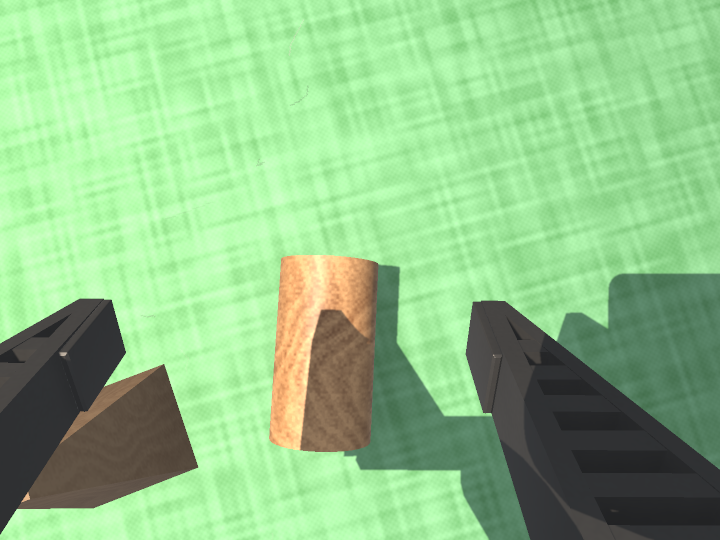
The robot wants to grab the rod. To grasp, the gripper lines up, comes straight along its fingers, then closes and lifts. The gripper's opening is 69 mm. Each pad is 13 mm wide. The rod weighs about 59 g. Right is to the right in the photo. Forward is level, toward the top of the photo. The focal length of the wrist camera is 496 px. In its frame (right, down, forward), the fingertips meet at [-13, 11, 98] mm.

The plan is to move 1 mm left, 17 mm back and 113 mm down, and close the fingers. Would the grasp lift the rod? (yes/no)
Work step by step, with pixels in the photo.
Open fingertips: [242, 367] and [406, 368]
Their height above the table: 19 mm
Way in: clear.
The fingers overlap it by 32 mm from their tips.
Width at the pads: 41 mm
Once gripped, the pads press on it head-on.
Weight: about 59 g
Center of mass: [325, 348]
The pads can hold that.
Answer: yes
